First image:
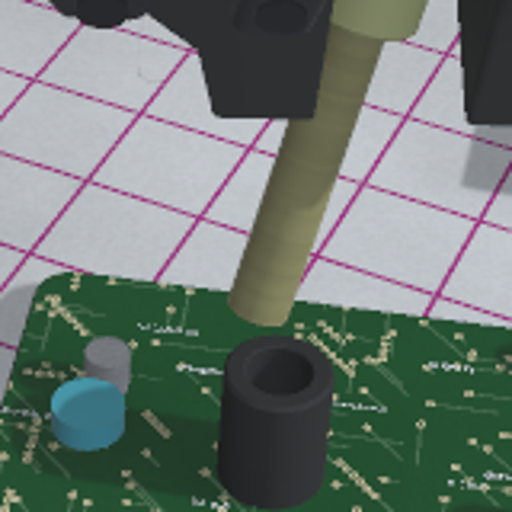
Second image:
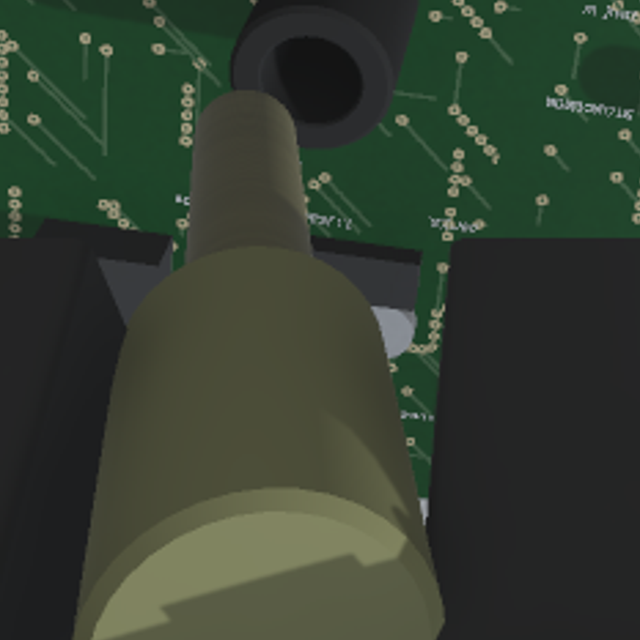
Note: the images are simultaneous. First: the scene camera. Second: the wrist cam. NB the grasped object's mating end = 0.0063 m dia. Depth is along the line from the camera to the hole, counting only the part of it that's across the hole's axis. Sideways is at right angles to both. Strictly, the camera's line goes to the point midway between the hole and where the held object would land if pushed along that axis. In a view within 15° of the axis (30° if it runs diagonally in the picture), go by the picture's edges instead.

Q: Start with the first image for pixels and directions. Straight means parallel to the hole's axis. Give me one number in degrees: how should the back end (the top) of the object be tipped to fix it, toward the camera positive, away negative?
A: +14°
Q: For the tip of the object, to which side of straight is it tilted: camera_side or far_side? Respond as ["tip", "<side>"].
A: ["tip", "camera_side"]
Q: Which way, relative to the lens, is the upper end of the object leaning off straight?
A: Away from the lens
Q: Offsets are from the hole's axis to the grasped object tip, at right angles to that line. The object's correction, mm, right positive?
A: 2.7 mm
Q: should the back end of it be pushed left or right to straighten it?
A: left
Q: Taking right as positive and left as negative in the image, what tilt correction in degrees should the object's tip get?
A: 13°
